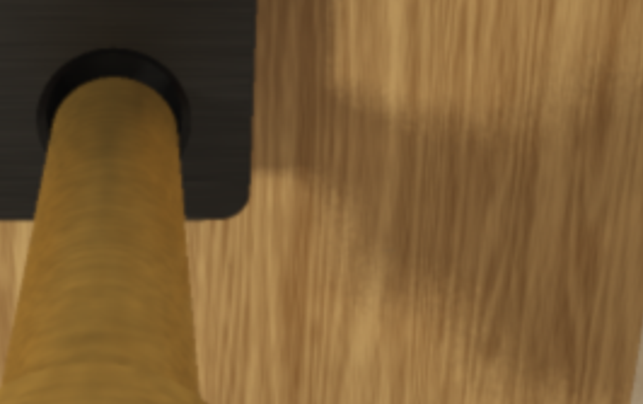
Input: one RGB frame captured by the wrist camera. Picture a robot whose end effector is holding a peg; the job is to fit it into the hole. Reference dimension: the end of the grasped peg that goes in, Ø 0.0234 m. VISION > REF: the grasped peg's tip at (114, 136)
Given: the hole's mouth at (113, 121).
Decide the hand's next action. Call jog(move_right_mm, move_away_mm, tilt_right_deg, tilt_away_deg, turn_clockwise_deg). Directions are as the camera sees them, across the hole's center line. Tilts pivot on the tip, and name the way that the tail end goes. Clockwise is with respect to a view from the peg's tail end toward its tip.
jog(-0.3, -0.1, 0, 0, 0)
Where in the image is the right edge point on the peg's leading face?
(176, 139)
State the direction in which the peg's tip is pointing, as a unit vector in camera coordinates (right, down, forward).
[0.00, -0.34, 0.94]
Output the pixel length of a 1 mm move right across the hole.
5.2
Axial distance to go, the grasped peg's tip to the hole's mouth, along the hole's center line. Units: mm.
7.0 mm
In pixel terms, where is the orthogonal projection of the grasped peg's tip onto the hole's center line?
(113, 135)
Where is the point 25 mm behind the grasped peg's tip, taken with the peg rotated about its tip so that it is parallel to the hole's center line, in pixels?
(111, 195)
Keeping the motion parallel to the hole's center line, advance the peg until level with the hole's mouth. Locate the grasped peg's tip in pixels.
(115, 122)
